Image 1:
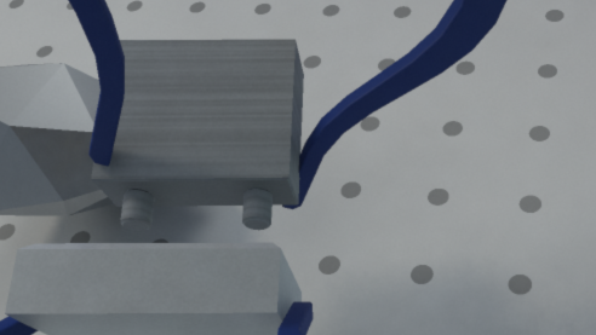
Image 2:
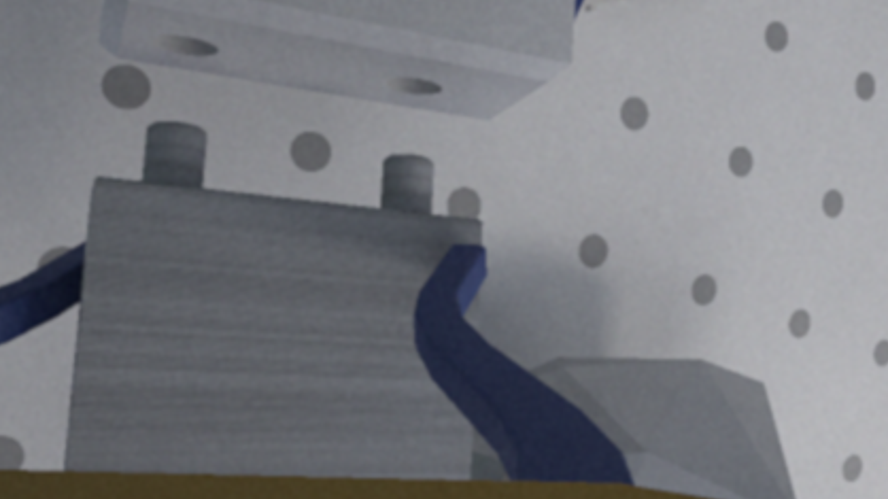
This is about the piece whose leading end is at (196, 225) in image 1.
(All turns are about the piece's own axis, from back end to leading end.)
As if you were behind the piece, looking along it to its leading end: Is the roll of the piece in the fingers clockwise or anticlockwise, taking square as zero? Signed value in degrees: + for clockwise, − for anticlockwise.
30
